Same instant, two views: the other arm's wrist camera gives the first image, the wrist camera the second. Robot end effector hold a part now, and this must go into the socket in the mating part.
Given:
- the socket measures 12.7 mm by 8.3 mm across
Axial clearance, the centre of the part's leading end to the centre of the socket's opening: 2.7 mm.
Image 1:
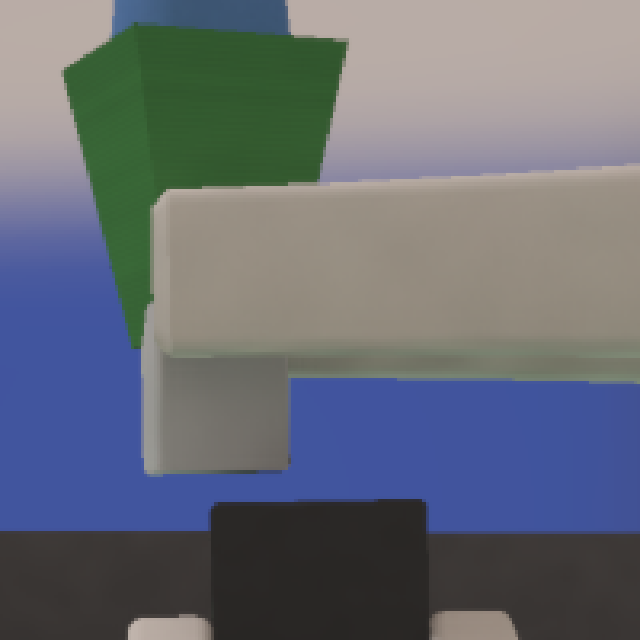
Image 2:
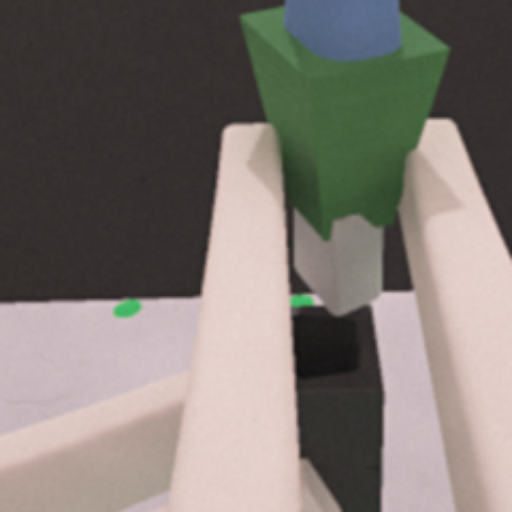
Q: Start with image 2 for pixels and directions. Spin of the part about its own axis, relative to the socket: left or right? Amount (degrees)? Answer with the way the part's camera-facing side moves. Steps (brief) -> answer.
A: Across its leading end, its midline runs from [313, 292] to [365, 278]
Matched to the socket, that would run from [311, 285] to [368, 284]
So it's rolled about 23° right
Final answer: right, 23 degrees

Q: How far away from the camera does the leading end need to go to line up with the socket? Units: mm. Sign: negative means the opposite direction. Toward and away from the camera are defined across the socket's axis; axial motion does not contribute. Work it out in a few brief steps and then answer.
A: Image 2: leading end at [339, 285], socket at [325, 344]
Image 1: leading end at [209, 472], socket at [314, 502]
Let g be the gap along the axis, d the offset away from image 2's camera, and s the offset to the right in image 2
s ≈ 1.7 mm
In image 2 it looks 7.3 mm out along the axis: 0.79 g + 0.61 d = 7.3
In image 1 it looks -8.5 mm across the axis (right is positive): -1.0 d + 0.01 s = -8.5
Solving: g = 2.7 mm, d = 8.5 mm
Final answer: -8.5

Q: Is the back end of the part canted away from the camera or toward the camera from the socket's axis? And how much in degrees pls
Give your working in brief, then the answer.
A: If it were straight, the part would be seen about 55° from end-on
It's seen about 55° from end-on
Its back end leans 55 - 55 = 0°
Final answer: 0 degrees

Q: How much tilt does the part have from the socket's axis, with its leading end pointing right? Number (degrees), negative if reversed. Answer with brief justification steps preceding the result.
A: Leading end at [339, 285]
30 mm back along its center line: [341, 67]
If it were straight, that would be at [341, 67]
The difference has a component of 0.0 px right
At about 8.81 px/mm, that's 0.0 / 8.81 = 0.0 mm
Its back end leans asin(0.0 / 30) = 0° that way
Final answer: 0
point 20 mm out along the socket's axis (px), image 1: [309, 257]
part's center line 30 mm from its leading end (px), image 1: [202, 110]
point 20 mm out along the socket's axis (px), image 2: [325, 202]
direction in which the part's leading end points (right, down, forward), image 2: [0.04, 0.89, 0.46]
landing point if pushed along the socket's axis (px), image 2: [339, 303]
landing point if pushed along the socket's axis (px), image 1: [210, 505]
